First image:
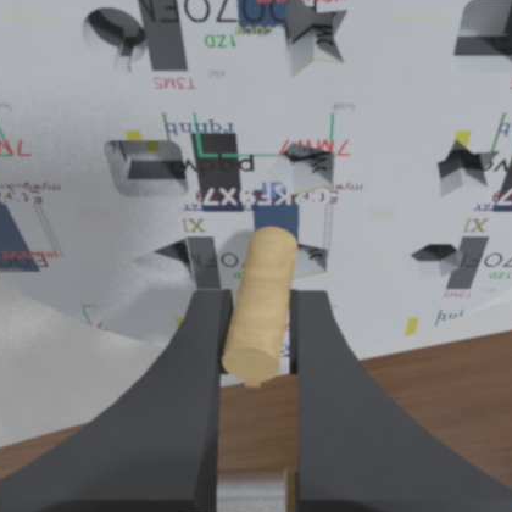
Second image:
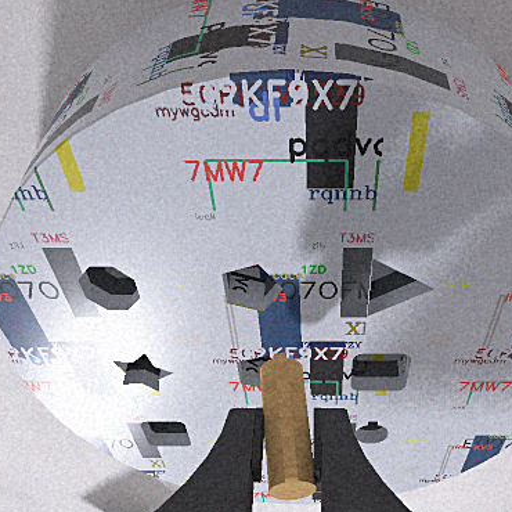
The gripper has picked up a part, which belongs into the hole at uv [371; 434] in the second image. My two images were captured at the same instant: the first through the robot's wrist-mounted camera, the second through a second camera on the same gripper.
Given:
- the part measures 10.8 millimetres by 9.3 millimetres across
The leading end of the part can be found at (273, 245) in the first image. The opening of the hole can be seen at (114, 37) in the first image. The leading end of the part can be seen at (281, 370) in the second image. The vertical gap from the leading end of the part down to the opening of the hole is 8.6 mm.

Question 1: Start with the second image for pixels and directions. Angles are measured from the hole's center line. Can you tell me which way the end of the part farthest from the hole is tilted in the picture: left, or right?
Right

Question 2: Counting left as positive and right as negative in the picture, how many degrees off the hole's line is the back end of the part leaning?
-6.0°

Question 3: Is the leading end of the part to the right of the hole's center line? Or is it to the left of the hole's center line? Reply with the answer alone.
left

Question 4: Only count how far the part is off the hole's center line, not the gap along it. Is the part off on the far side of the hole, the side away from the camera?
No

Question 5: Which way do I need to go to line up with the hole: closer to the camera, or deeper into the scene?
Deeper into the scene.

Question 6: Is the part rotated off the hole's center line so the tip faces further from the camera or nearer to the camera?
nearer

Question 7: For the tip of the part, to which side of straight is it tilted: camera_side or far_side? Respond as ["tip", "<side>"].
["tip", "camera_side"]
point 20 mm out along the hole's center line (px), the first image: (90, 124)
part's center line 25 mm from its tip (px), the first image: (253, 348)
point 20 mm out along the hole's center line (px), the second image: (375, 497)
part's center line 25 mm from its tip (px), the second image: (291, 474)
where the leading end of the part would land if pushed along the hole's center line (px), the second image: (282, 340)
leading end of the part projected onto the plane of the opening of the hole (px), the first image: (274, 212)
